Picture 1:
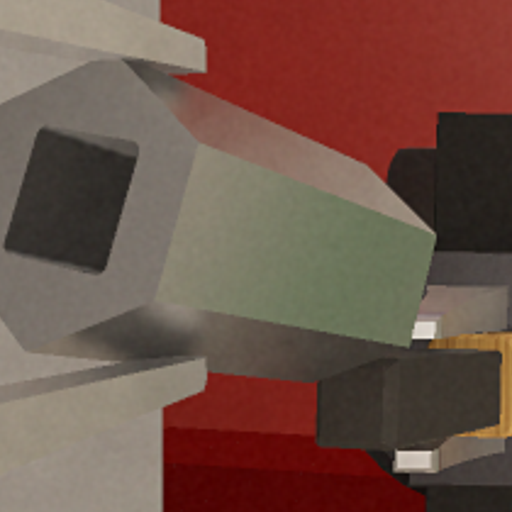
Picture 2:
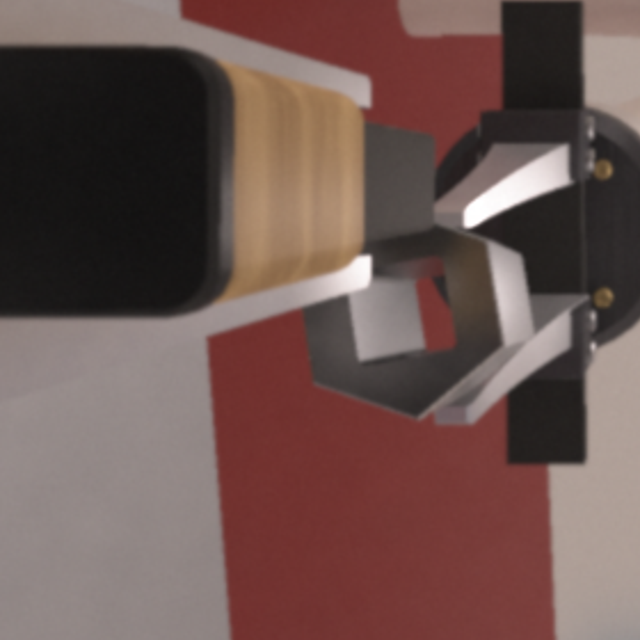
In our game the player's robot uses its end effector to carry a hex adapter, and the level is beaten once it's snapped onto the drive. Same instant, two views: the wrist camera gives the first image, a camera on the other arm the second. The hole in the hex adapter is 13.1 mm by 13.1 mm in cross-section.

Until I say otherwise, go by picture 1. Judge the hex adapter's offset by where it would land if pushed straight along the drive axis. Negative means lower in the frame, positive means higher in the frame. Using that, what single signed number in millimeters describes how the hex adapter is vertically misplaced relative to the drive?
+17.6 mm

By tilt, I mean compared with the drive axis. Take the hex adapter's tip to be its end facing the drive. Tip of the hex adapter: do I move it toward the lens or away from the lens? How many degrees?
Away from the lens, 2°

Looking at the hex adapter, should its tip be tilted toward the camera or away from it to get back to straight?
away

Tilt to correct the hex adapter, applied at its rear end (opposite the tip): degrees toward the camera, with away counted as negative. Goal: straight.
2°

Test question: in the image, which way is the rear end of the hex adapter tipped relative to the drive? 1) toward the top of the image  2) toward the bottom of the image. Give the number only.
1

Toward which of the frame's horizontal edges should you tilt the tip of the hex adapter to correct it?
Toward the top edge

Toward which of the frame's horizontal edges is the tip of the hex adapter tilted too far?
Toward the bottom edge

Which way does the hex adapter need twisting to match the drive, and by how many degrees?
Counterclockwise, 10°

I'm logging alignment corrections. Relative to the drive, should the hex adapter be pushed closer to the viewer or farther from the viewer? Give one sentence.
It should be pushed farther from the viewer.

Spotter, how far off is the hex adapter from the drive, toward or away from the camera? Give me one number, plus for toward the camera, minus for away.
+1.4 mm
